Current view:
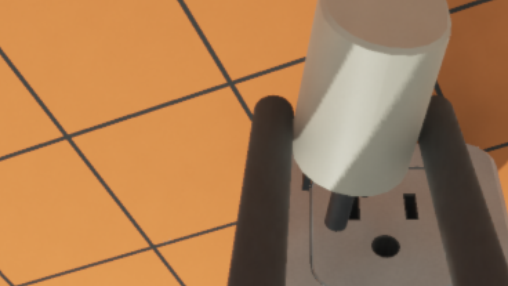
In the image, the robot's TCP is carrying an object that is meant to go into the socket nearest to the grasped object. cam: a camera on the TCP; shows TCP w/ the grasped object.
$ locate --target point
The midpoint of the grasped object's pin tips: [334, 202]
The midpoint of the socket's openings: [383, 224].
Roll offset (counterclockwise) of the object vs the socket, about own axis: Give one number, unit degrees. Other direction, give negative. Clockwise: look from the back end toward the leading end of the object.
-1
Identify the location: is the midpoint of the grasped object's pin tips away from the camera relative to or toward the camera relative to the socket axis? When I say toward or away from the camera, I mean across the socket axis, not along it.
toward
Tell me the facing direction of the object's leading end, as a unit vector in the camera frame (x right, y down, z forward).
[-0.16, 0.81, 0.57]
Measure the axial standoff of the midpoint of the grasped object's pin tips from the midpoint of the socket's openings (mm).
7.8 mm
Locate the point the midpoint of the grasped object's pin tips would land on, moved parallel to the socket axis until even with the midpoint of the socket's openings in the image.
[334, 227]
